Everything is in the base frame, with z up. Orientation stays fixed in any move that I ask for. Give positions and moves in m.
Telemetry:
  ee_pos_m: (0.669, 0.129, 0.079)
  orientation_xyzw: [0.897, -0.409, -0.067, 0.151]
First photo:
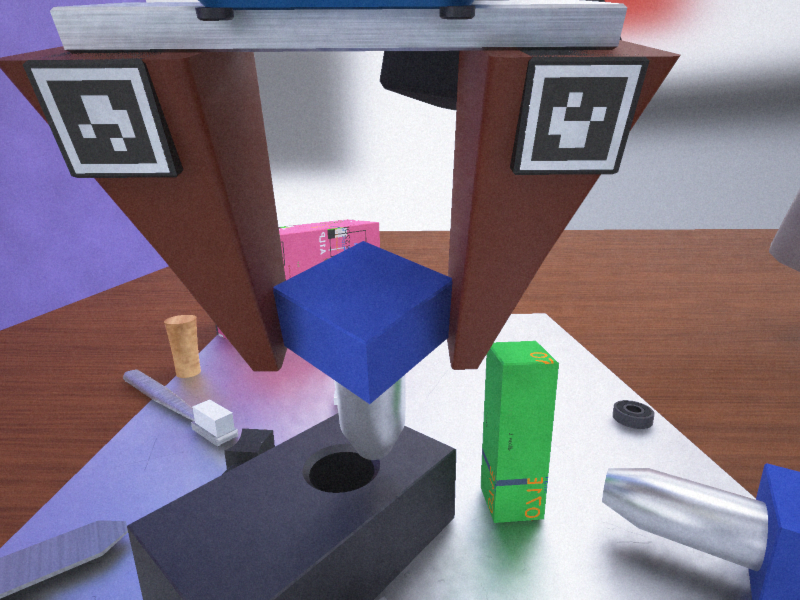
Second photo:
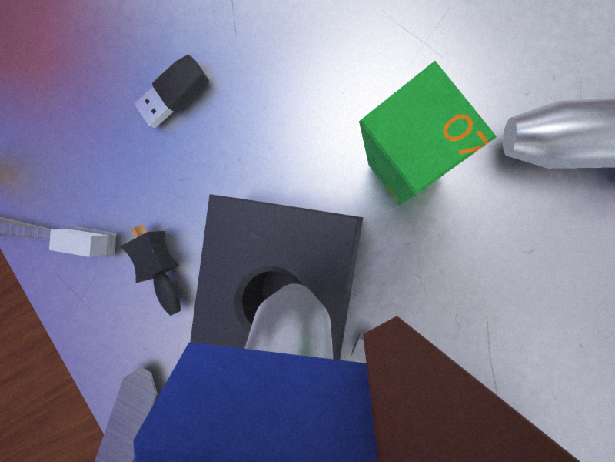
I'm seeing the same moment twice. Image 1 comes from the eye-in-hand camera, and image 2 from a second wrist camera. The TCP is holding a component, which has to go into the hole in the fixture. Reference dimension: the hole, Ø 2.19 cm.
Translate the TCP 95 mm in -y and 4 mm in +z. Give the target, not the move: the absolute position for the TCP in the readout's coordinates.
(0.669, 0.034, 0.083)
